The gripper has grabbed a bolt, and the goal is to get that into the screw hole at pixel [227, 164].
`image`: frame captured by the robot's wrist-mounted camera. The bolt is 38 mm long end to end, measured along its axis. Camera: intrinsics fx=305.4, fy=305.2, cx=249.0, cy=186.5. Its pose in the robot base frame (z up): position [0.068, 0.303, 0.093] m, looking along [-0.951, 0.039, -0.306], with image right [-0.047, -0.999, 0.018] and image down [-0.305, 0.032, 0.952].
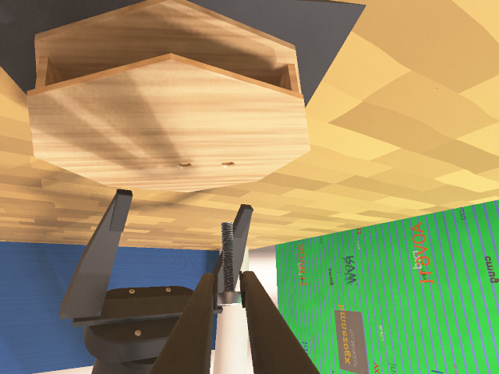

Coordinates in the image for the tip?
(226, 222)
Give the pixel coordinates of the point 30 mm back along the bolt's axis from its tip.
(228, 285)
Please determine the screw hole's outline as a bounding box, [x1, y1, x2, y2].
[221, 162, 233, 167]
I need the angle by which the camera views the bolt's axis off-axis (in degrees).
79°
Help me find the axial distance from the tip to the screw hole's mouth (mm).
34.4 mm
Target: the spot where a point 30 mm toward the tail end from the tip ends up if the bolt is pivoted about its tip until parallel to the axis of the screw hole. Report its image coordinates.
(231, 285)
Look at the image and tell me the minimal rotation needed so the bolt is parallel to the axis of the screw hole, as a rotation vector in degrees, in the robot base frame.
[2, 0, 0]
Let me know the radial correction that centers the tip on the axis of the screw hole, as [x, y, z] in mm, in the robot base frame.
[-9.4, -1.7, -0.3]
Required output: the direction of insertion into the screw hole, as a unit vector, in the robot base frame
[0.01, 0.07, -1.00]
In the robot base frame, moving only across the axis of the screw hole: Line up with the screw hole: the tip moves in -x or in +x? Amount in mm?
-x, 9.4 mm
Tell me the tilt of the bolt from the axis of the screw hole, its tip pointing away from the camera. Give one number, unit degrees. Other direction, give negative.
0
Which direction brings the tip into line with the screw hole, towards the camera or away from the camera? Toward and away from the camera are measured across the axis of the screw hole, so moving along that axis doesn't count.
Away
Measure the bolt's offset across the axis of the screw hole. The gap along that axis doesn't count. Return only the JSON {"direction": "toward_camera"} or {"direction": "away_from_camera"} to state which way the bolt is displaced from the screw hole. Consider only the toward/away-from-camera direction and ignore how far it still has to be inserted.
{"direction": "toward_camera"}
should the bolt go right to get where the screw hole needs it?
yes
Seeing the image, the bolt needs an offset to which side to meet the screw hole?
The right
